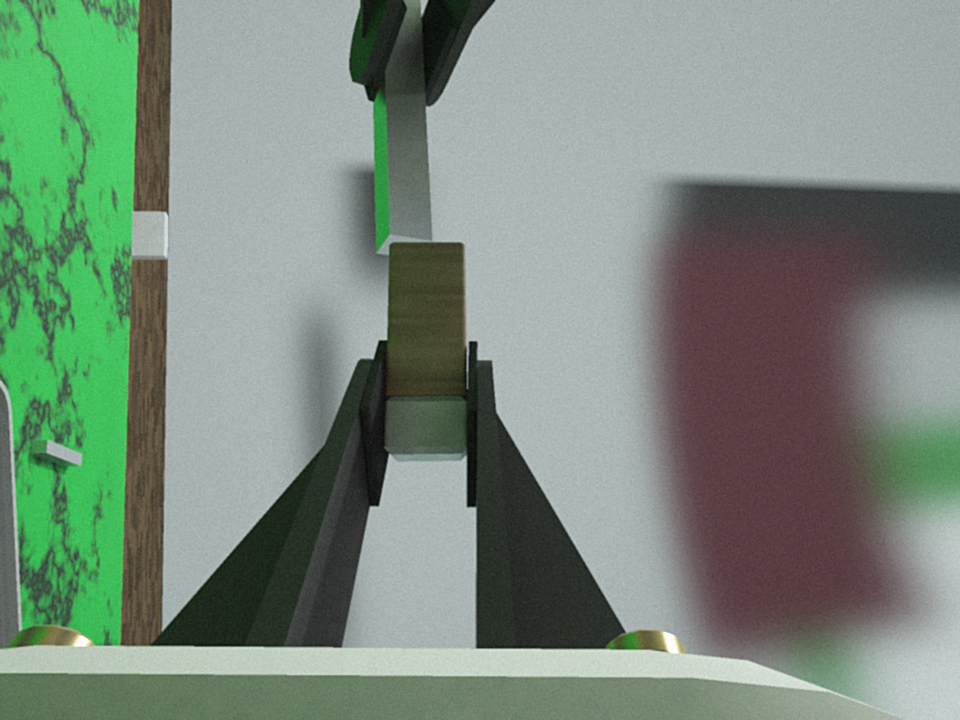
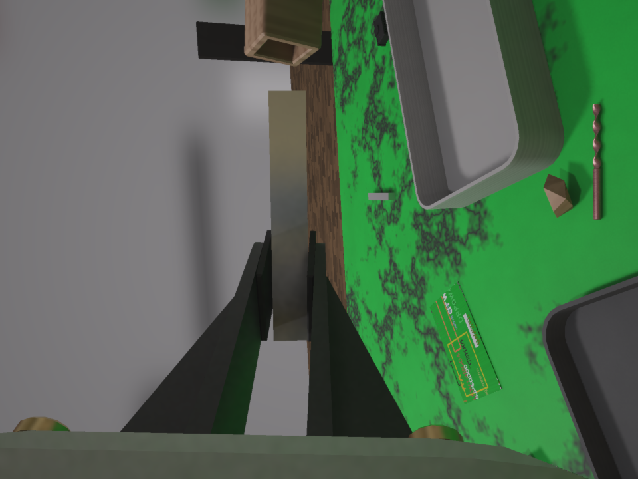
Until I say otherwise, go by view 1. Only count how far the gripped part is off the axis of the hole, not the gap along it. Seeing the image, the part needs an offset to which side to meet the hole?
The right
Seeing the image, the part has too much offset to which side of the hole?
The left
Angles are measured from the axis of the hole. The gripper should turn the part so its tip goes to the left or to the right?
So the tip goes to the left.
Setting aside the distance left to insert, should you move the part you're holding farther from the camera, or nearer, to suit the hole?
Nearer
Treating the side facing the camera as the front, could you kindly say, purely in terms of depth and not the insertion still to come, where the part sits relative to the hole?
Behind it
